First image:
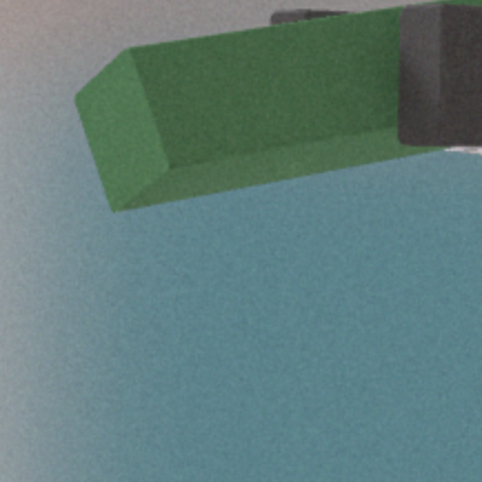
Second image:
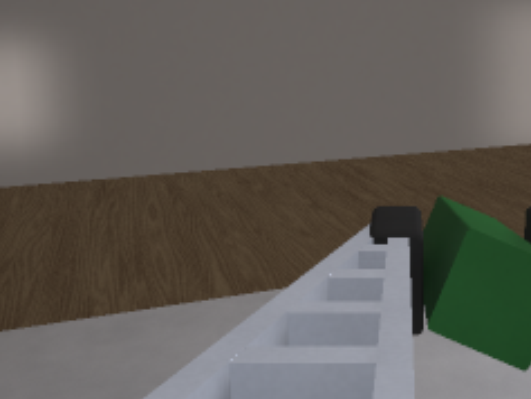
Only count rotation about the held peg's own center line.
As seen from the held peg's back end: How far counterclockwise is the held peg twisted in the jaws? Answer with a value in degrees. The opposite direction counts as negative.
-23
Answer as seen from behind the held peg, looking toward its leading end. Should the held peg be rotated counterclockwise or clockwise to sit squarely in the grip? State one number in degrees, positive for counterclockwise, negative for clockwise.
23
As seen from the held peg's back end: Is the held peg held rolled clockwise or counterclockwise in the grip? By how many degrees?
Clockwise, 23 degrees
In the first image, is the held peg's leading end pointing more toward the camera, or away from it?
Toward
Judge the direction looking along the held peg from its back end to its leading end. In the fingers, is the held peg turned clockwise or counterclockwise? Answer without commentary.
Clockwise
